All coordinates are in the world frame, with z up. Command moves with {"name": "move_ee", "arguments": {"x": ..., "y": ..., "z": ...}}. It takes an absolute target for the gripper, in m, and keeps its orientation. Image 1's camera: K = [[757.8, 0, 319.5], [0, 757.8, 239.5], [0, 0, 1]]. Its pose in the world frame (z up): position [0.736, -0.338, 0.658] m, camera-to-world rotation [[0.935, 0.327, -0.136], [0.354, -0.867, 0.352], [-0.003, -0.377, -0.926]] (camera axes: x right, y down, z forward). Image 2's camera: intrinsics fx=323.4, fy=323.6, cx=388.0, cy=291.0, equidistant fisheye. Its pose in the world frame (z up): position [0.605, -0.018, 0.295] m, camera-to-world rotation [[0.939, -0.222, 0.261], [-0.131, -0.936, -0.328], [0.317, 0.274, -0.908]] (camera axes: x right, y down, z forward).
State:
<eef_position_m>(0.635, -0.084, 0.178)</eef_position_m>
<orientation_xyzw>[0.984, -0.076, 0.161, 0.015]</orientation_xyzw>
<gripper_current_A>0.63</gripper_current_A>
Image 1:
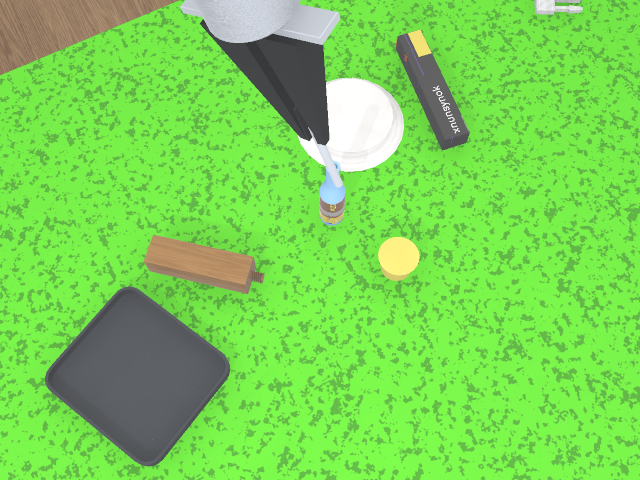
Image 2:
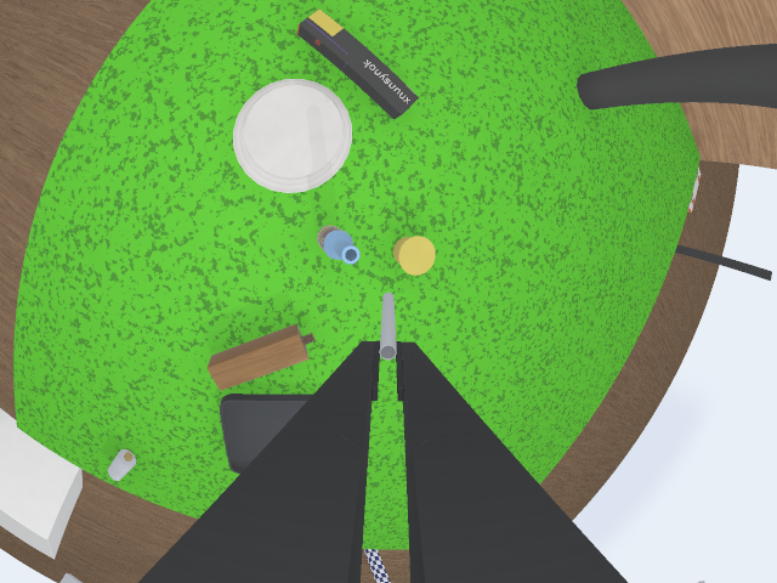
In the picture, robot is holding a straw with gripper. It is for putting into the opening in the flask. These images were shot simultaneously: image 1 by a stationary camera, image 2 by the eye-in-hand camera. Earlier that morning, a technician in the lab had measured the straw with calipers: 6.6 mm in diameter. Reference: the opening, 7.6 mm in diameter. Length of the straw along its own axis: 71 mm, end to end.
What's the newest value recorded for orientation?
[0.984, -0.076, 0.161, 0.015]

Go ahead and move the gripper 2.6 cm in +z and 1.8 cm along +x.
{"name": "move_ee", "arguments": {"x": 0.653, "y": -0.084, "z": 0.204}}

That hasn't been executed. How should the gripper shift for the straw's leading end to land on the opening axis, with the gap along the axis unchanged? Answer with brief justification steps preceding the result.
Now at (0.635, -0.084, 0.178)
Move by (-0.014, 0.025, 0.000)
x: 0.635 - 0.014 = 0.621
y: -0.084 + 0.025 = -0.059
z: 0.178 + 0.000 = 0.178
Final answer: {"name": "move_ee", "arguments": {"x": 0.621, "y": -0.059, "z": 0.178}}
